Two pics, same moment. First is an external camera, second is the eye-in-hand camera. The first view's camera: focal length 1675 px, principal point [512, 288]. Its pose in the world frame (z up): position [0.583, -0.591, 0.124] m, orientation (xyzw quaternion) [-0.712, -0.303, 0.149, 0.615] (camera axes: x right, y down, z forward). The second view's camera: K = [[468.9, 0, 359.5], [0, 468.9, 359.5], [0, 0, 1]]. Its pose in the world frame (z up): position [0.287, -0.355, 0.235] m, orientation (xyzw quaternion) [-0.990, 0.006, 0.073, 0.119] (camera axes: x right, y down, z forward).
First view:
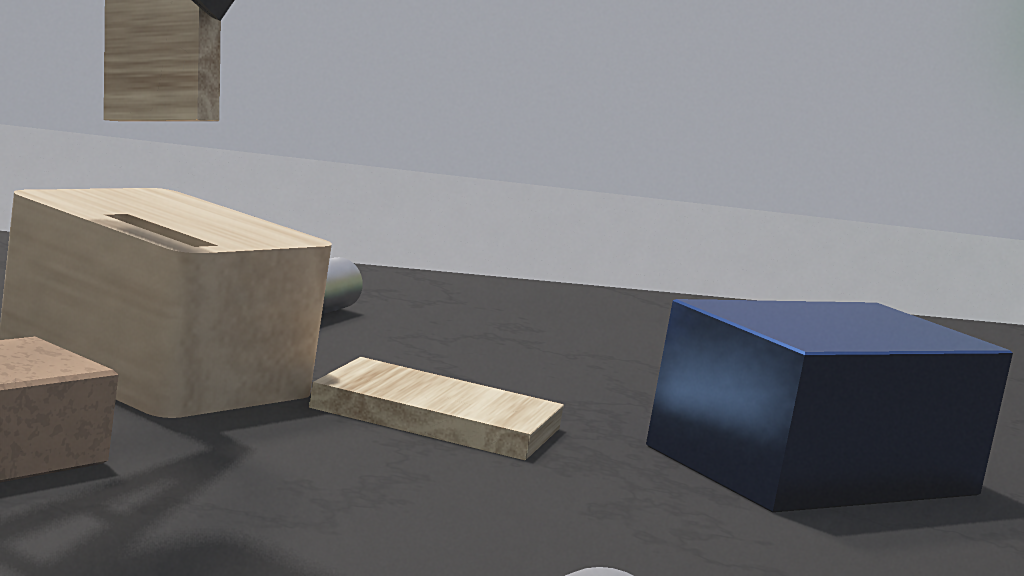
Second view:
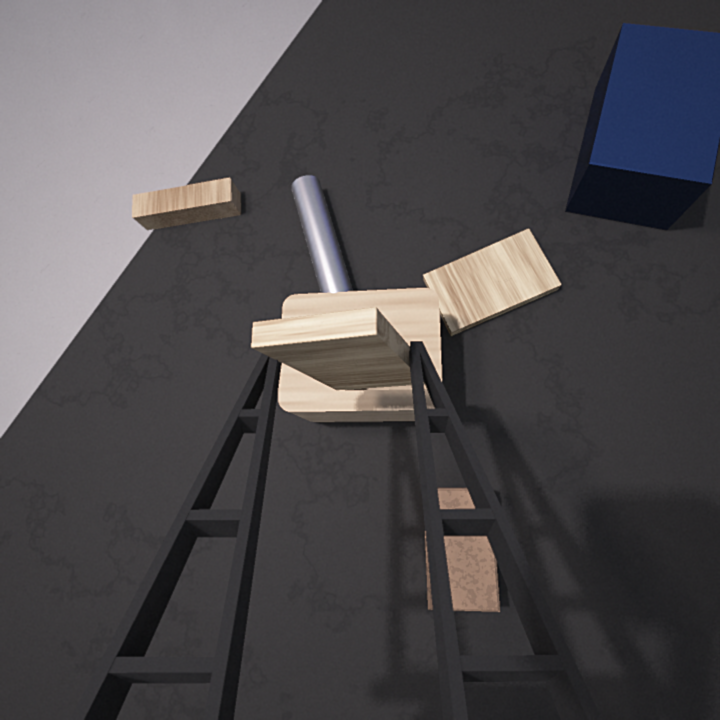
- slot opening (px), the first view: [160, 229]
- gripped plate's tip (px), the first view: [160, 120]
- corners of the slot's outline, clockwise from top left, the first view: [103, 214], [127, 213], [218, 245], [194, 246]
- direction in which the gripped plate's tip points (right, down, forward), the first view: [-0.03, 1.00, 0.06]
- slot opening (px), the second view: [386, 380]
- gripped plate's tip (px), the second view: [380, 378]
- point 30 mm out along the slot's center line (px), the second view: [378, 364]
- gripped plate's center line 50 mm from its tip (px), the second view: [325, 338]
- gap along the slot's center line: 27.4 mm
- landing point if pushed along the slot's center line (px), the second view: [387, 391]
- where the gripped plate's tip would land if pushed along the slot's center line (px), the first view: [147, 230]
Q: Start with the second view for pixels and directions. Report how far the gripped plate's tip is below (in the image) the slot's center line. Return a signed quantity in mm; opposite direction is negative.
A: +4.4
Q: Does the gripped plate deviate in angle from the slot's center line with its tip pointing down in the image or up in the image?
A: down
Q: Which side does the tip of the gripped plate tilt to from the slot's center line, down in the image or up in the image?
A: down
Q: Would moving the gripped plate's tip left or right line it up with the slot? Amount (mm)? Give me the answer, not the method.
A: left, 0.4 mm
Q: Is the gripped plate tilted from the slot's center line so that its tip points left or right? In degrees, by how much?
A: right, 11°
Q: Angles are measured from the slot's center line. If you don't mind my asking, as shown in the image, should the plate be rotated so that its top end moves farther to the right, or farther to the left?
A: Its top end should move 11° farther to the right.
